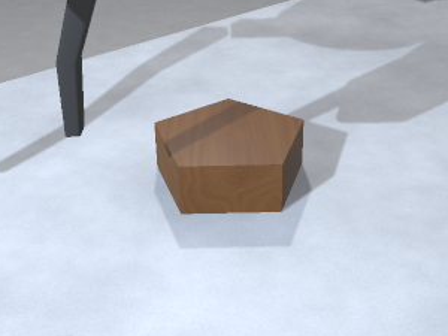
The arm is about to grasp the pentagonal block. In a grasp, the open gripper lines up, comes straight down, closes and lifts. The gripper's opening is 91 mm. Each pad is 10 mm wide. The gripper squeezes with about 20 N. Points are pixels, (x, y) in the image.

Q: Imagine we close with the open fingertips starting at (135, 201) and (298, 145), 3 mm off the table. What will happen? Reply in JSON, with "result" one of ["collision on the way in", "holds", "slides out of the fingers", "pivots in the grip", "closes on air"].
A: {"result": "holds"}
